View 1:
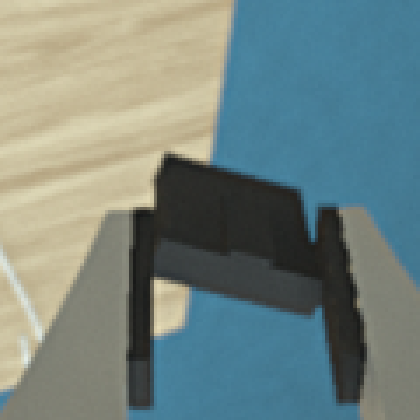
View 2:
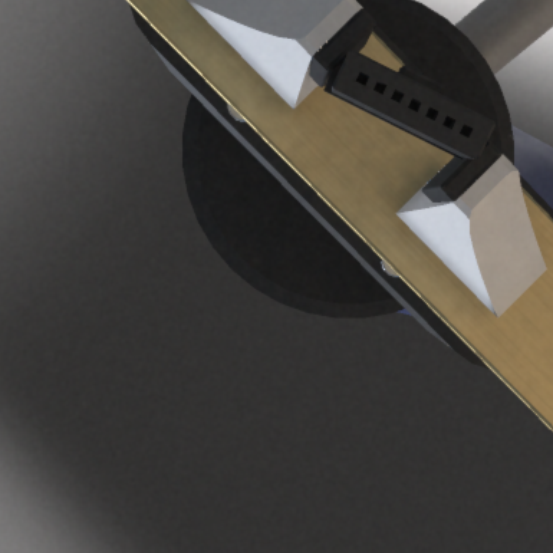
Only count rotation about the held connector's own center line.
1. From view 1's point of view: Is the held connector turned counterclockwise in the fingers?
no
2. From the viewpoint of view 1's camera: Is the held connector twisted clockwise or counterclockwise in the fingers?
clockwise
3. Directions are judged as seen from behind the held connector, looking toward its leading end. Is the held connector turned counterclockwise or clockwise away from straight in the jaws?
clockwise
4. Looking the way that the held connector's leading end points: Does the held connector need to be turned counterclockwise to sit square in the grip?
yes
